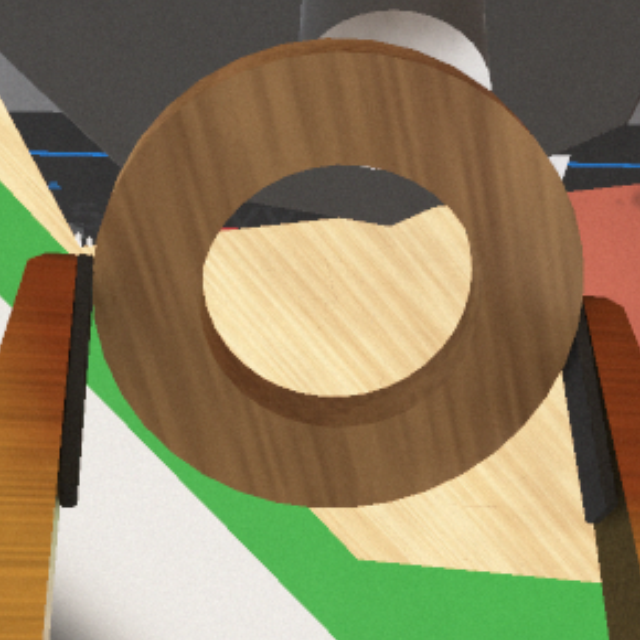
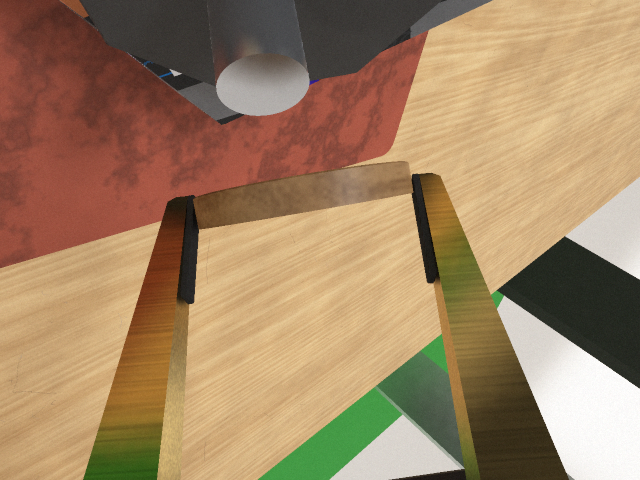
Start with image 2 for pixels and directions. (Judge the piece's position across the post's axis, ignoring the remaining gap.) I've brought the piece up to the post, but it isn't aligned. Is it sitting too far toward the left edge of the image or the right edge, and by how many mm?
The right edge, 5 mm
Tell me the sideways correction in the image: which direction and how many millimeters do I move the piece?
Left, 5 mm
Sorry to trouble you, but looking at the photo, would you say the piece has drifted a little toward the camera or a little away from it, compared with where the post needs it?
toward
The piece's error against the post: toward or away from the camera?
Toward
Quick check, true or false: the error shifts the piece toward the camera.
True
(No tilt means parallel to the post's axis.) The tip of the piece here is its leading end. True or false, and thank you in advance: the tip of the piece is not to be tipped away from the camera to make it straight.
False
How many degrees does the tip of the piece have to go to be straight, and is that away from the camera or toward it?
26°, away from the camera
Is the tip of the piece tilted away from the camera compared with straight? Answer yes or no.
no
